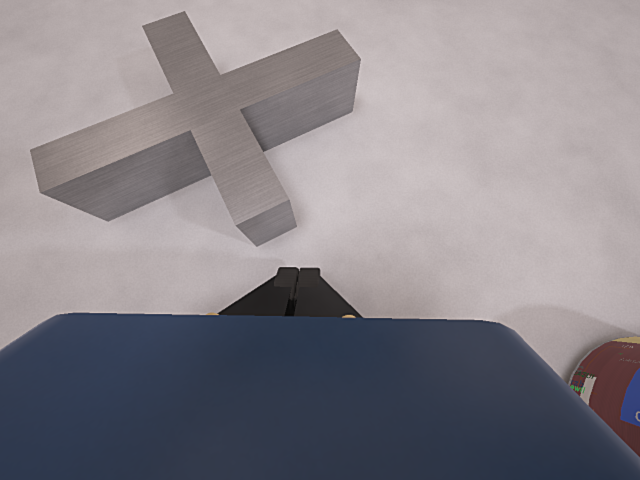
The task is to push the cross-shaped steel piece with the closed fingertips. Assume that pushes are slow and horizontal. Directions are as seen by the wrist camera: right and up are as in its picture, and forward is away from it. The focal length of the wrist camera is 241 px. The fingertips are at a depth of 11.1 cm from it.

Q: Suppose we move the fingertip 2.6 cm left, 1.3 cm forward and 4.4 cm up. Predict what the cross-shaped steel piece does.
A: It slides along with almost no turn.
